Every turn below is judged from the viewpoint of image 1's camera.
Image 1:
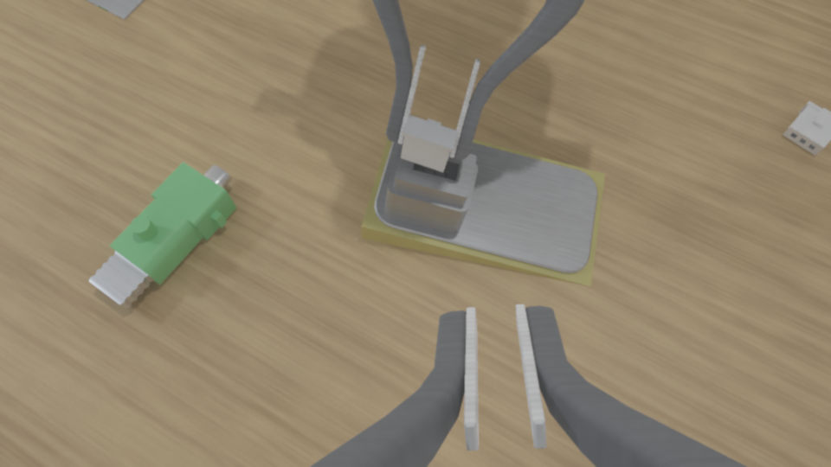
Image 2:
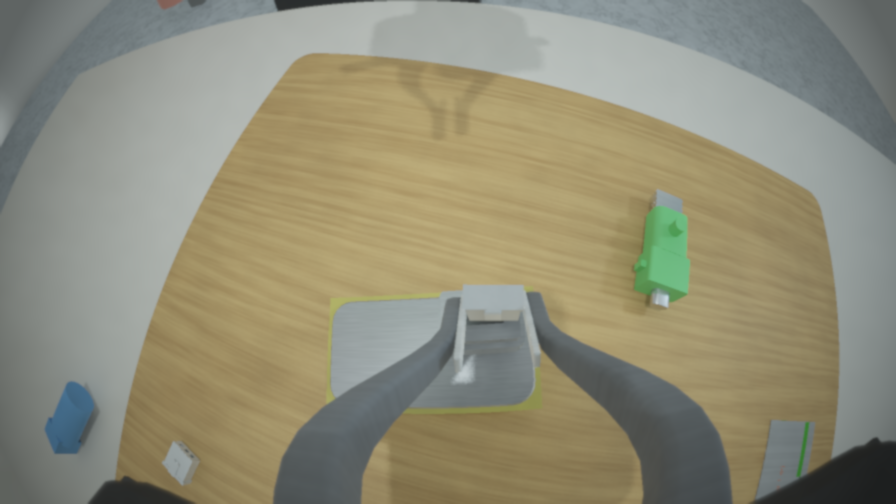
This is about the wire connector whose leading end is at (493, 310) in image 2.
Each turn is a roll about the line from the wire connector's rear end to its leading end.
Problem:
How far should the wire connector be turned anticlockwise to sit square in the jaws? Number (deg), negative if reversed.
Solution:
4
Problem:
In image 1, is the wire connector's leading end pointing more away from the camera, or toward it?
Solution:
away
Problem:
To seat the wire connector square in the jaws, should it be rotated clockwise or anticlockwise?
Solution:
anticlockwise
